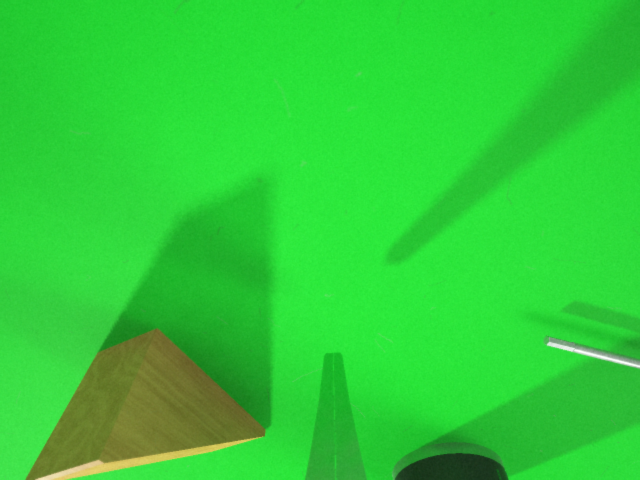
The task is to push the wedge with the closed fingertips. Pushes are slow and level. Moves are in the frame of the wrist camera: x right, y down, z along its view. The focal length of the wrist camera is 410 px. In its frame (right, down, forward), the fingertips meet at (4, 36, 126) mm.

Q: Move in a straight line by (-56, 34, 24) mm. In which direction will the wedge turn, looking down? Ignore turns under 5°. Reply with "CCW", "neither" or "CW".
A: CW

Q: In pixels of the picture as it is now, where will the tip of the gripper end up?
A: (177, 430)

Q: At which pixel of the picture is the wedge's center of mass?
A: (158, 417)

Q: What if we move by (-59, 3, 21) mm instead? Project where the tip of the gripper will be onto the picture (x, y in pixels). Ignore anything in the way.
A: (165, 347)

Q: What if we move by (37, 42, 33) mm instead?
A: (426, 441)

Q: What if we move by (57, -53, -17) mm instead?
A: (552, 174)

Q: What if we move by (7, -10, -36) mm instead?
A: (368, 358)
